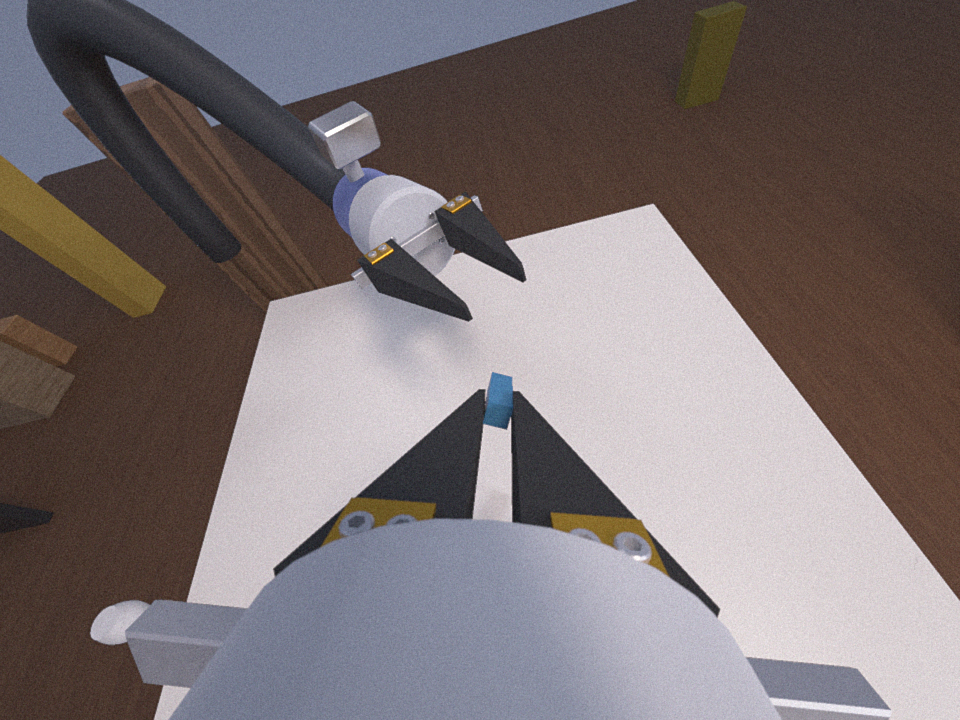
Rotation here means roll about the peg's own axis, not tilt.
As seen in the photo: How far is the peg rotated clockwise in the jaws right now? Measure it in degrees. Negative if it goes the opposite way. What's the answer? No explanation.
11
